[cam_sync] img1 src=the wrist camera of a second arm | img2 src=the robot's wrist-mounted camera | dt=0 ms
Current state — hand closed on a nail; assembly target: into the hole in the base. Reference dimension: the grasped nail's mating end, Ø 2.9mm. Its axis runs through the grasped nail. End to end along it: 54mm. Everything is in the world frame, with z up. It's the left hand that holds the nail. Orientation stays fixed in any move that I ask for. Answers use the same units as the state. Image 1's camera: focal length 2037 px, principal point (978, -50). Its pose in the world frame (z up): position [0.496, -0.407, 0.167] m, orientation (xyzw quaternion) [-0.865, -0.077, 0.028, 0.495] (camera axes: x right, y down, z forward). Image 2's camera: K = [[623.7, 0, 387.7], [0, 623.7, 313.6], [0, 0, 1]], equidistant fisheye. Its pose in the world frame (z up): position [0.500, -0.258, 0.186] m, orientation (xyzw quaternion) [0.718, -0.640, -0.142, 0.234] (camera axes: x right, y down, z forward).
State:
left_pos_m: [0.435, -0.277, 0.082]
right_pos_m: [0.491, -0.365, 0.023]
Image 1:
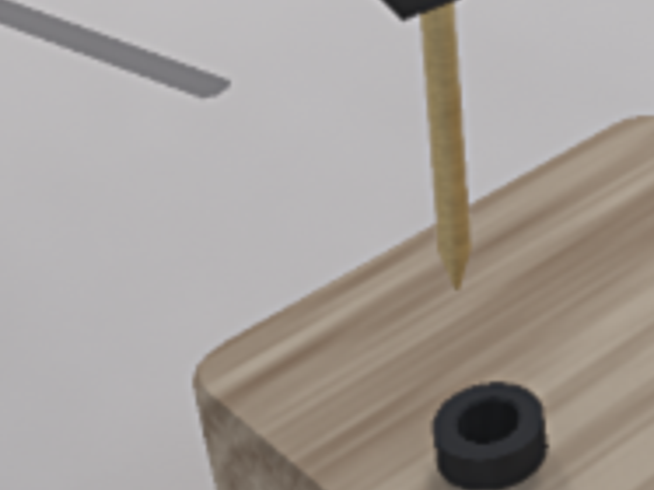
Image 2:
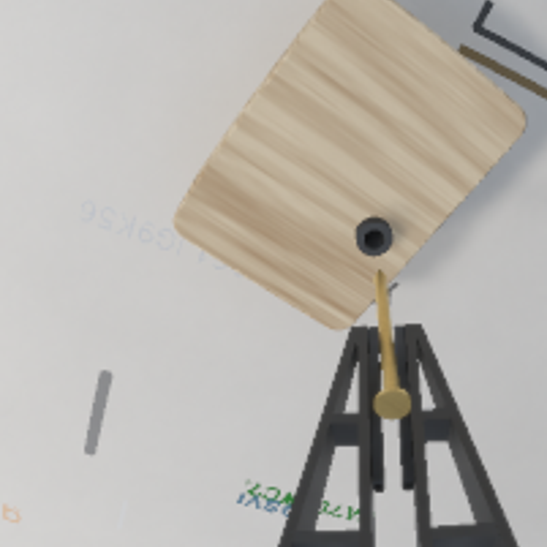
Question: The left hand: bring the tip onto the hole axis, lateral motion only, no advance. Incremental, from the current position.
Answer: [0.001, 0.000, 0.000]
